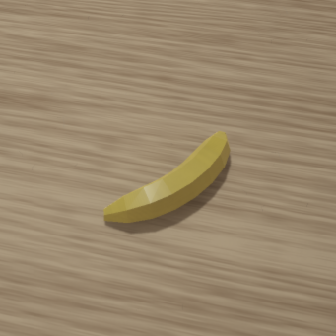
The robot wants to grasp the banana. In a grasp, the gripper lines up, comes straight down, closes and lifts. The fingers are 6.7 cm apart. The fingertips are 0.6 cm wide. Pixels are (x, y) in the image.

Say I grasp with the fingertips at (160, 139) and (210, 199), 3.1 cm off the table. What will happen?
The fingers miss it, and close on air.
